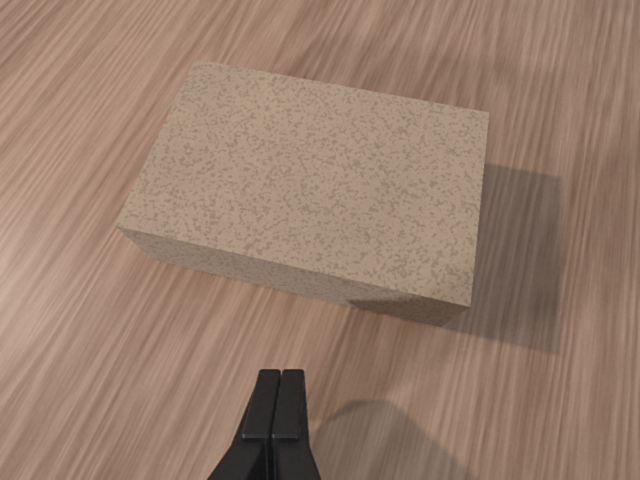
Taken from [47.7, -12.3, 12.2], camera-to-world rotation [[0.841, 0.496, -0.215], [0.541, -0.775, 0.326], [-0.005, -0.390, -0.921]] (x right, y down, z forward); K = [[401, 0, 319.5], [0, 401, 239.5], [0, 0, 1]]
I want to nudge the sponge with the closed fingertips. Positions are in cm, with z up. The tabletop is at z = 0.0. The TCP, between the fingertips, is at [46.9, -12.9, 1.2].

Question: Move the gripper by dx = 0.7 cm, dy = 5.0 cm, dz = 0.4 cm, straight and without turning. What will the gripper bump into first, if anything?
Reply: The sponge

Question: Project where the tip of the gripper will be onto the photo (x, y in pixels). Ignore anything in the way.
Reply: [404, 263]
